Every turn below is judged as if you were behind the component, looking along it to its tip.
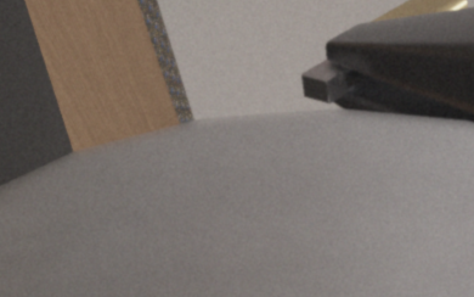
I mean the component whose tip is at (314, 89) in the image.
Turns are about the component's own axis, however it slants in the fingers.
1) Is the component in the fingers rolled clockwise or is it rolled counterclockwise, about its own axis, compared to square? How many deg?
0°
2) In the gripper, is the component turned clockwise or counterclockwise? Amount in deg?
0°
